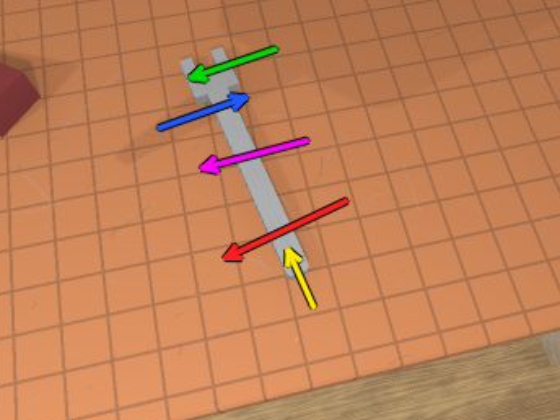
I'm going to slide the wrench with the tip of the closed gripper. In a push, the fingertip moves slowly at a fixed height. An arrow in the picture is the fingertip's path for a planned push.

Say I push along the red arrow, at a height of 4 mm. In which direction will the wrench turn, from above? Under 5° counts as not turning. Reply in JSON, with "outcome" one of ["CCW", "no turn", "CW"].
{"outcome": "CW"}
